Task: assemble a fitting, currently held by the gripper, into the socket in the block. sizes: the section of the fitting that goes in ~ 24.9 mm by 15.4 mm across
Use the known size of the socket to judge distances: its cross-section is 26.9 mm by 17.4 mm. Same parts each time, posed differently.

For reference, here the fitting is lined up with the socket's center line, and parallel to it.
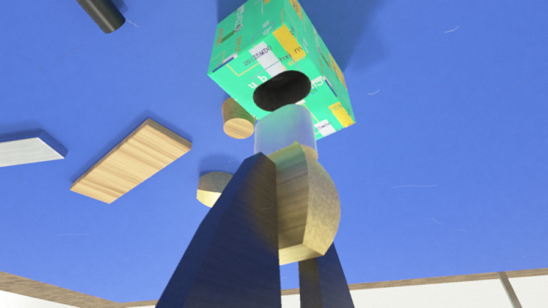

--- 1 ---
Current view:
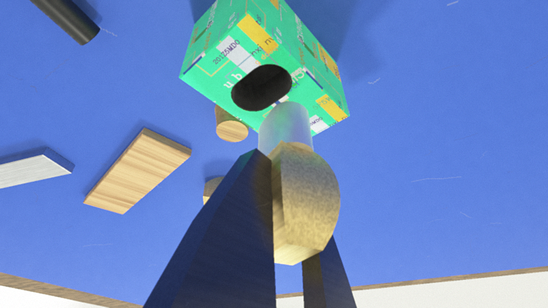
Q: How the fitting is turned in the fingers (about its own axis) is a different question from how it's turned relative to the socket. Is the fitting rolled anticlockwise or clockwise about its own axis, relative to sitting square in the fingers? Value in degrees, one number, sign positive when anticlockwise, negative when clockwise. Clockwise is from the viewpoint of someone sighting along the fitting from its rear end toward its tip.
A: 25

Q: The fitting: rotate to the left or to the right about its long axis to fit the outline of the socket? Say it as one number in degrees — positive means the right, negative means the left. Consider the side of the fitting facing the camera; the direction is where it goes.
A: 19

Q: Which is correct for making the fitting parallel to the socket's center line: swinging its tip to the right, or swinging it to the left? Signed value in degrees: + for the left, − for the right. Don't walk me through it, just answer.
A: 0

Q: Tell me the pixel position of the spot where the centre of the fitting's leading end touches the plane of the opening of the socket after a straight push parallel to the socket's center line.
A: (281, 102)

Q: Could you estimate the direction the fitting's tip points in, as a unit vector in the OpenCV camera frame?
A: [-0.02, -0.80, 0.61]

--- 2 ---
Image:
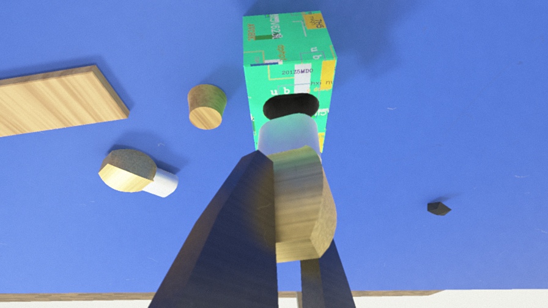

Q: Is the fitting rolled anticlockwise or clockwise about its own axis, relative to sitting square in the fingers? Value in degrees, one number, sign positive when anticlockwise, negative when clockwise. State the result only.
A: -16

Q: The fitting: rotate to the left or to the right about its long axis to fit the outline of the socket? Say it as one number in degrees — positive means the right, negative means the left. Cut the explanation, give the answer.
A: 17

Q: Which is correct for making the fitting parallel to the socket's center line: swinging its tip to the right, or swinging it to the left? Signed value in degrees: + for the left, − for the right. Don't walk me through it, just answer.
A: 5

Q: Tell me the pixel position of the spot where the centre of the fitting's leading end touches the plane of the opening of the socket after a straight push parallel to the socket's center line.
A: (282, 96)

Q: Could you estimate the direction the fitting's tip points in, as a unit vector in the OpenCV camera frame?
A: [0.03, -0.71, 0.70]

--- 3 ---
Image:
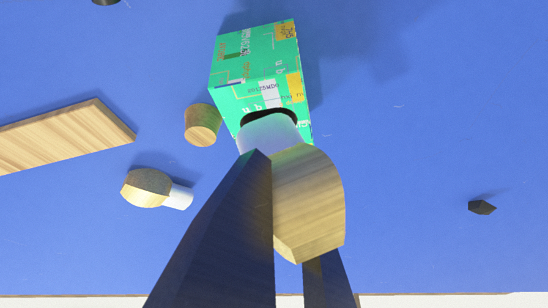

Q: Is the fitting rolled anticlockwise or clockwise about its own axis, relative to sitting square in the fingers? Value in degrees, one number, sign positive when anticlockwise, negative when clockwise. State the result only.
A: -24

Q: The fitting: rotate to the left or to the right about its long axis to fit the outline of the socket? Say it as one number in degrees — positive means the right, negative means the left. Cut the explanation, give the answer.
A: -2

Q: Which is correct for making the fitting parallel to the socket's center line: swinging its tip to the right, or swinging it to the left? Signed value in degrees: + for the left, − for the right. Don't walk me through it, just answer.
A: -17

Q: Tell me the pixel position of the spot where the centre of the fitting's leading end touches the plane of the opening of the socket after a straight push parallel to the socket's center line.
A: (263, 106)

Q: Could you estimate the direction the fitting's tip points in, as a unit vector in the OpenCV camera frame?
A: [-0.32, -0.67, 0.67]

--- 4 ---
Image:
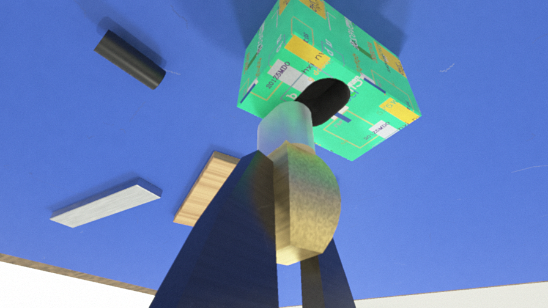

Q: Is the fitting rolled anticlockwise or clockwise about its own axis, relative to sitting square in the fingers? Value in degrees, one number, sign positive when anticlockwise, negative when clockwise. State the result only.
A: 18

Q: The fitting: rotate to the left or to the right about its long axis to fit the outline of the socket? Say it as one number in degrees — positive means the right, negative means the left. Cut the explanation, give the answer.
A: -4

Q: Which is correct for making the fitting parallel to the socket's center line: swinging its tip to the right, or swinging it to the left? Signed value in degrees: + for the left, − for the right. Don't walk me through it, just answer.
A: -2

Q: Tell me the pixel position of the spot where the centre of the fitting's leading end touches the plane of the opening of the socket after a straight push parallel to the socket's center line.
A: (283, 114)

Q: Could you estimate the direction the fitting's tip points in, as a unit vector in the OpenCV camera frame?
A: [-0.01, -0.81, 0.59]

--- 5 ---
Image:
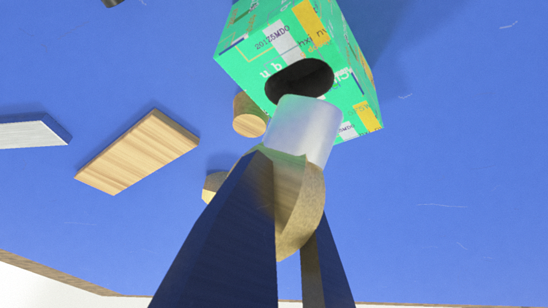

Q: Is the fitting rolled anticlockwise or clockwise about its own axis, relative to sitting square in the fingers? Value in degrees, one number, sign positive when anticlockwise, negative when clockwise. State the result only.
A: -12

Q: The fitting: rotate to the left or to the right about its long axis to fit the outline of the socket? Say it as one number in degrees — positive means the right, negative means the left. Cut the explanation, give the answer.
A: -11

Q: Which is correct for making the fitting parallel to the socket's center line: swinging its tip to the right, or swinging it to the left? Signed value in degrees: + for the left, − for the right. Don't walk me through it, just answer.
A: 21

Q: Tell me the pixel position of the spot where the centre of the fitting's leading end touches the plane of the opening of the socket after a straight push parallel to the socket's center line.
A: (311, 87)

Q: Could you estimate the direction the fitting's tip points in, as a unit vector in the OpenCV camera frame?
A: [0.39, -0.91, 0.14]

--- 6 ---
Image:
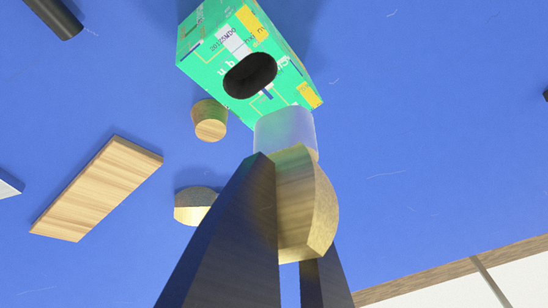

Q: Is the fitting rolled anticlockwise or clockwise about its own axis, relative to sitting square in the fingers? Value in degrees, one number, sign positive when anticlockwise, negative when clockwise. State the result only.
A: -7

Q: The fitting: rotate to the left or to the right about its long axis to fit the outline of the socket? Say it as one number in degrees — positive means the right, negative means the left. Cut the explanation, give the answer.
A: -7

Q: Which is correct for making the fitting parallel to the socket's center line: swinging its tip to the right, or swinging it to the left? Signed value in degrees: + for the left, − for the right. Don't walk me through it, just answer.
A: 11

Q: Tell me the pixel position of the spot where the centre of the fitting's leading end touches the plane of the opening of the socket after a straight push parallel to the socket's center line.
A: (269, 83)

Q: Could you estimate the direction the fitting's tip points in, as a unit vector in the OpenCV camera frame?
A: [-0.02, -0.79, 0.61]

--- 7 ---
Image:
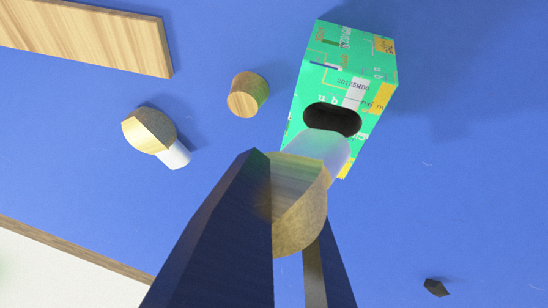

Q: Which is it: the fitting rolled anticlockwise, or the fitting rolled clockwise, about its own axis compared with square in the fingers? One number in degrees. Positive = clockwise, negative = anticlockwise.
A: 14

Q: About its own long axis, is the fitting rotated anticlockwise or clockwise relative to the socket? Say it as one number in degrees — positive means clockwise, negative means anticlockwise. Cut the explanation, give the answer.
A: -24

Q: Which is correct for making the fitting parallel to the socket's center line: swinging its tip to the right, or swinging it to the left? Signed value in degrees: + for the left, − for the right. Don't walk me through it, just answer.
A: 19

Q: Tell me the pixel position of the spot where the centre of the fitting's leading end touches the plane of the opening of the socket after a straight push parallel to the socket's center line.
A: (327, 117)

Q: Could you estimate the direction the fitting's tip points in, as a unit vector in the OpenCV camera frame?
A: [0.53, -0.52, 0.66]
